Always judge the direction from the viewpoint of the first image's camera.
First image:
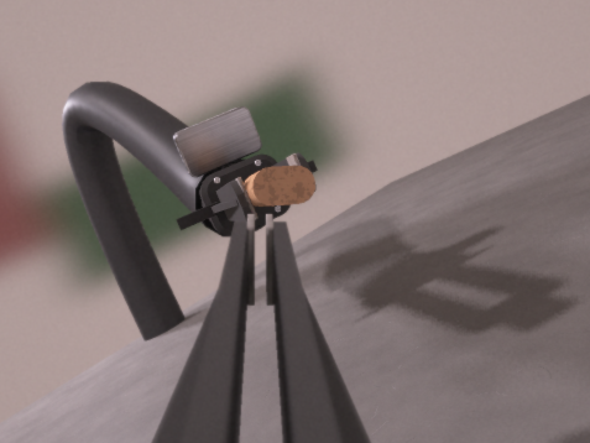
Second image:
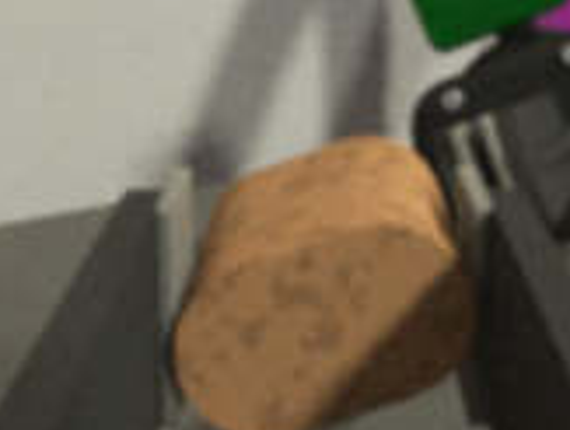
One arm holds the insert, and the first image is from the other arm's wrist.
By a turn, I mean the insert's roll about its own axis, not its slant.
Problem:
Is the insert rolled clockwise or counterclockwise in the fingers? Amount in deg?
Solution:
Clockwise, 20 degrees
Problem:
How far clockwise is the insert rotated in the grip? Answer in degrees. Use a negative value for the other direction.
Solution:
20
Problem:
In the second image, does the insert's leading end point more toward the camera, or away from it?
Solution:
Away
